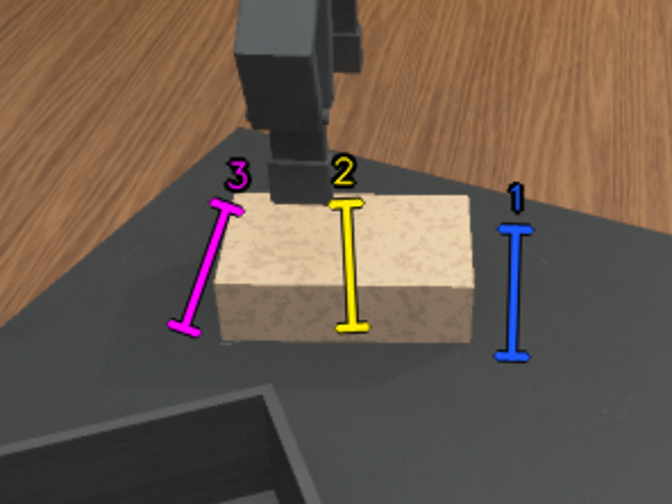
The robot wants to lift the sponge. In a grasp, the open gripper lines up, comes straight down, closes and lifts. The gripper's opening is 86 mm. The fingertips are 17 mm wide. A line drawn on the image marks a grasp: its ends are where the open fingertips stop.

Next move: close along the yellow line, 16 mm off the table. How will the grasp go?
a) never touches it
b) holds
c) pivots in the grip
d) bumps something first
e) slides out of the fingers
b
